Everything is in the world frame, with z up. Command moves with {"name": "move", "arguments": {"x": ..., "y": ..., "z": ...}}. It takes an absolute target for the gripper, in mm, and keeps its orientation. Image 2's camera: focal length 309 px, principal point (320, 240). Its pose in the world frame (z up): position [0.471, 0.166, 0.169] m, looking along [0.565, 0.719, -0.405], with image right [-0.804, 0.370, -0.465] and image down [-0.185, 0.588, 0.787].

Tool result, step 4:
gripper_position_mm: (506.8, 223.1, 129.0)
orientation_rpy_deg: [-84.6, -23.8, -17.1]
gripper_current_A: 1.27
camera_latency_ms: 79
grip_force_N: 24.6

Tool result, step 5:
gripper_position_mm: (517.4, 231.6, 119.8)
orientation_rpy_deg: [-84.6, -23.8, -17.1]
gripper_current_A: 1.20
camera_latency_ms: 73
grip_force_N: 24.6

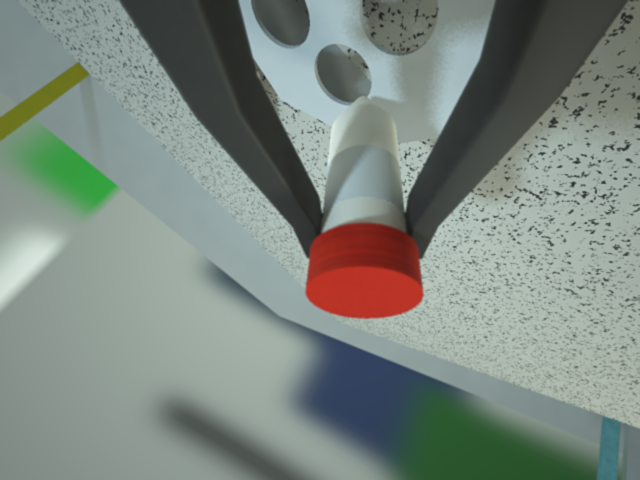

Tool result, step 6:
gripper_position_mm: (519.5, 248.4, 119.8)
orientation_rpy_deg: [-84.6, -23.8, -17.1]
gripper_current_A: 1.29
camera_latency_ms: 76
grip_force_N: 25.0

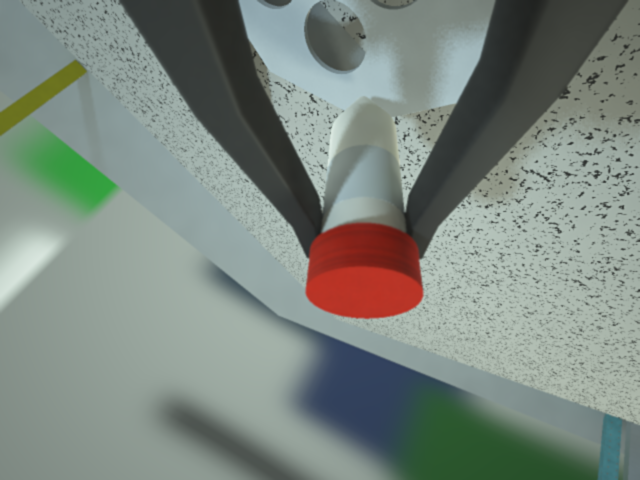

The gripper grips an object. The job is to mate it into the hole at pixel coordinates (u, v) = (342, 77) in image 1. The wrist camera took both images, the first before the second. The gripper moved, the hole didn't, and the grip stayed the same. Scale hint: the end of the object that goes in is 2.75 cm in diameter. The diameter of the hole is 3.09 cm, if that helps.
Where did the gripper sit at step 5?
(517.4, 231.6, 119.8)
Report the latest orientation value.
[-84.6, -23.8, -17.1]
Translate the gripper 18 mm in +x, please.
{"name": "move", "arguments": {"x": 537.5, "y": 248.4, "z": 119.8}}
